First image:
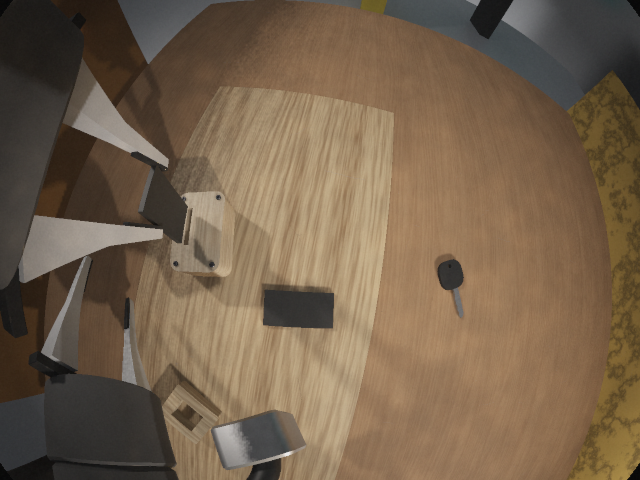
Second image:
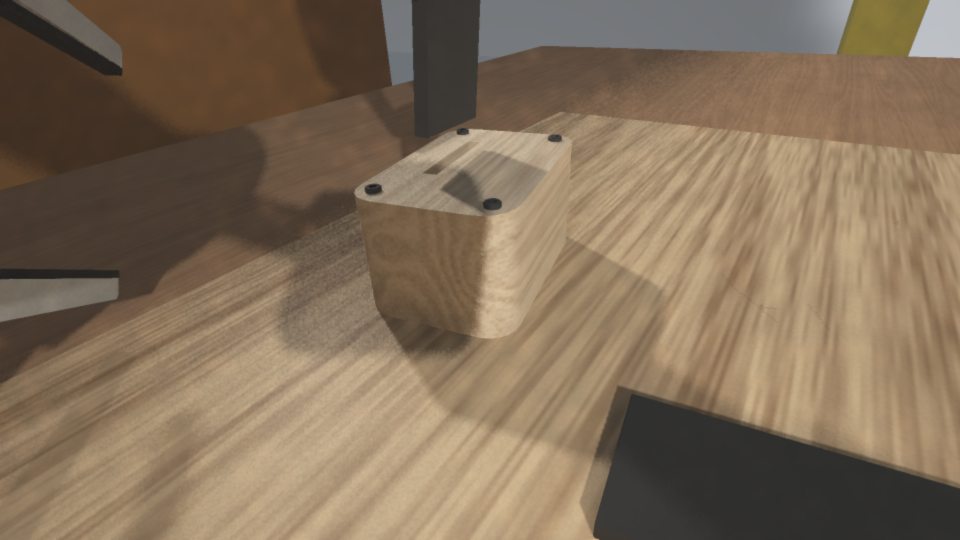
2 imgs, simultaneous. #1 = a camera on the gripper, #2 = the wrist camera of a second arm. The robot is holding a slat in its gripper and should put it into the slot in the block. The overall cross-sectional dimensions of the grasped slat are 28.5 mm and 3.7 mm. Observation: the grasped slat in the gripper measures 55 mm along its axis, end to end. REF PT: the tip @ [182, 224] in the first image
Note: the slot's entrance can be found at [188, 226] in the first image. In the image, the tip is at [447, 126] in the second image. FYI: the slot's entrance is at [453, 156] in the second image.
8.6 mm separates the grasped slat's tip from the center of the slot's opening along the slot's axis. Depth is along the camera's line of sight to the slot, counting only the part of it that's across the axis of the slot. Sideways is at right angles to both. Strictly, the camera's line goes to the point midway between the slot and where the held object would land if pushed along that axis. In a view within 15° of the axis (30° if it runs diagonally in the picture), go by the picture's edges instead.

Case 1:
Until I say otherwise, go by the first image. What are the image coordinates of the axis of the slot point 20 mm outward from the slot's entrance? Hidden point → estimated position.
[176, 217]
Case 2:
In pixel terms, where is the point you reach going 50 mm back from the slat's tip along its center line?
[150, 191]
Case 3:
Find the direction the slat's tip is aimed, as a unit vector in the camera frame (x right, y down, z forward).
[-0.14, 0.30, 0.94]
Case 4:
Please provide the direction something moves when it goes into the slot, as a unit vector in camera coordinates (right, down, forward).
[-0.08, 0.24, 0.97]
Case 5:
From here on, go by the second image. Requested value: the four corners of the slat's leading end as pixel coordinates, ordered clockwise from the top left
[414, 136], [464, 116], [475, 117], [428, 138]
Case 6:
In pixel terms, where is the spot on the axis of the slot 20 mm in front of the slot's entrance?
[448, 79]
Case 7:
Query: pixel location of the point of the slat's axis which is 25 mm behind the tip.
[449, 20]
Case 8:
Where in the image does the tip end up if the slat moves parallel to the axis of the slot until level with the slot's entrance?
[450, 158]
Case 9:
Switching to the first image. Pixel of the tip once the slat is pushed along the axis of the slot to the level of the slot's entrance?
[187, 228]
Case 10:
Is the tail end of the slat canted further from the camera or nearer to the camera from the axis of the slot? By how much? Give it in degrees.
Nearer, 1.3°
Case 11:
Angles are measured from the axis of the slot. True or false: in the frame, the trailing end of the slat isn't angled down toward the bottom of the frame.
True
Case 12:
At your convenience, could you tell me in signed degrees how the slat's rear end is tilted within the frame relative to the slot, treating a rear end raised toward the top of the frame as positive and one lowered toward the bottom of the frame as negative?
+5.1°
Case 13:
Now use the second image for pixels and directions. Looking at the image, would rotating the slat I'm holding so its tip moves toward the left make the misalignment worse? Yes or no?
Yes
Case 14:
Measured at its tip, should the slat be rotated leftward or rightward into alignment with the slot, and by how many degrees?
Rightward, 5.0°
